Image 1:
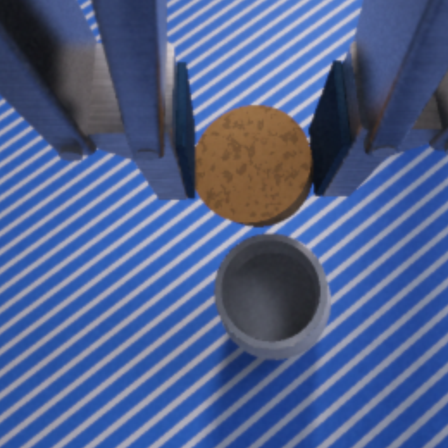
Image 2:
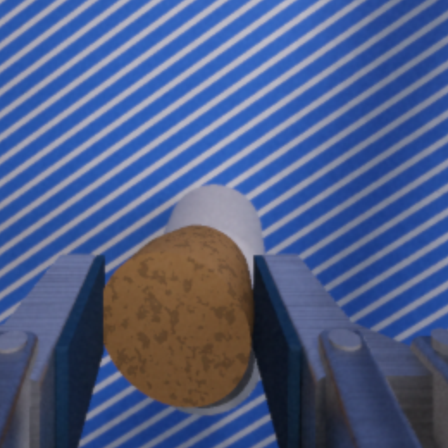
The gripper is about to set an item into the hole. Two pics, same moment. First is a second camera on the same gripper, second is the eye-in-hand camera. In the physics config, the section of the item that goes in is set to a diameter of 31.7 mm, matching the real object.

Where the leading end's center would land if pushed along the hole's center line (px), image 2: (205, 249)
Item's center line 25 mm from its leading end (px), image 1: (249, 162)
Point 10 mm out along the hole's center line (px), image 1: (269, 285)
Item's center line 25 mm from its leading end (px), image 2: (171, 329)
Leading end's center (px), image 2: (202, 272)
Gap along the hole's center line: 14.4 mm
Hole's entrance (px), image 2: (199, 354)
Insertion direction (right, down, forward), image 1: [0.09, 0.33, 0.94]
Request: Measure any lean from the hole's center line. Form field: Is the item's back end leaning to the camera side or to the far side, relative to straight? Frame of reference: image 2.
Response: The back end leans 4° to the far side.
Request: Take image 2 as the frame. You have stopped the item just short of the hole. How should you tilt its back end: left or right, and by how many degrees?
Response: Right, 10°
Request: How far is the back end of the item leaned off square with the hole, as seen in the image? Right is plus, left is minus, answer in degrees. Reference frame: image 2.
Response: -10°
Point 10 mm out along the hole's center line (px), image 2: (196, 377)
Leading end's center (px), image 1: (269, 185)
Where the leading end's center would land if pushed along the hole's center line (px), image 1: (270, 197)
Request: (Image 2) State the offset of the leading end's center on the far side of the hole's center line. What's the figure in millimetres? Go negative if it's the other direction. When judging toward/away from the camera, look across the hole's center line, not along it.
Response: -31.2
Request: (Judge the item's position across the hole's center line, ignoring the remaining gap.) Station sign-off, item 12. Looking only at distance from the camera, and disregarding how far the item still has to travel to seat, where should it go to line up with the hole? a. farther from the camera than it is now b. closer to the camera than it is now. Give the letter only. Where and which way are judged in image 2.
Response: a
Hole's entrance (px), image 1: (270, 289)
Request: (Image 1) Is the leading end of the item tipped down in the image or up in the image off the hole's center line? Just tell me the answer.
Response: Up
